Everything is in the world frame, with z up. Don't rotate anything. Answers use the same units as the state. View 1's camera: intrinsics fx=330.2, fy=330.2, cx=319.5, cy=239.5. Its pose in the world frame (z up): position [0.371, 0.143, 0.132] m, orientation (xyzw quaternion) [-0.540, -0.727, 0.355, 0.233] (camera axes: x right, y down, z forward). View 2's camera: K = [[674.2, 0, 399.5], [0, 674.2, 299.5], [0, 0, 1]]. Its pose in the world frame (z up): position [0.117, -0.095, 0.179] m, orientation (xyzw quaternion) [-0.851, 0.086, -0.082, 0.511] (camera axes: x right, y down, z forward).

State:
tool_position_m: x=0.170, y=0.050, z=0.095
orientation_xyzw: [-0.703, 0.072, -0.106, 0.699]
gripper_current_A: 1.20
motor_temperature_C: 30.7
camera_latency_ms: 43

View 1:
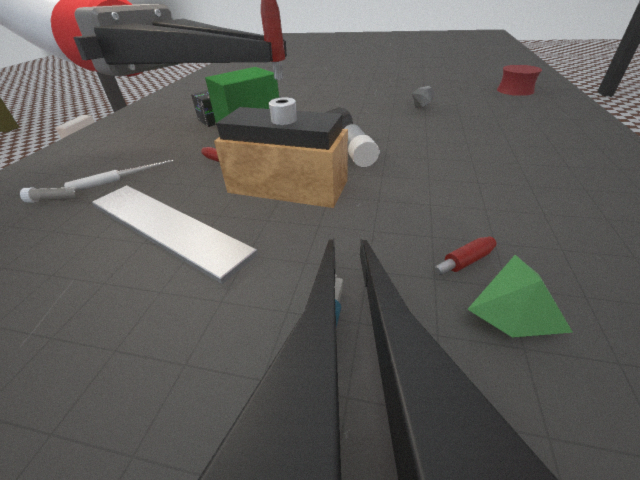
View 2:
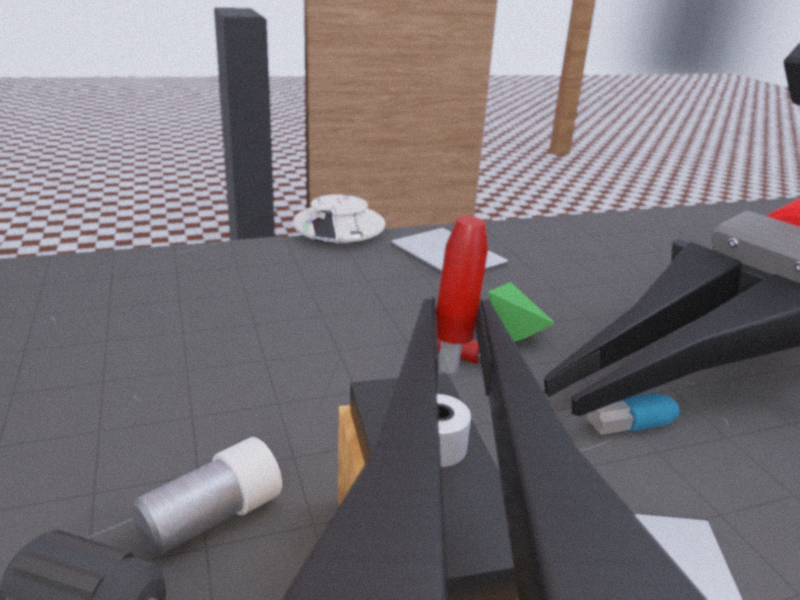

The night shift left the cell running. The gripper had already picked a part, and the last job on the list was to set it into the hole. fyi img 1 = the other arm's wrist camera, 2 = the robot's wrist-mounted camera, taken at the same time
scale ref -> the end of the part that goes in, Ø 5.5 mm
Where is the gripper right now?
x=0.170, y=0.050, z=0.095
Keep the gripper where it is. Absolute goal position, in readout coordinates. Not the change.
x=0.170, y=0.050, z=0.095
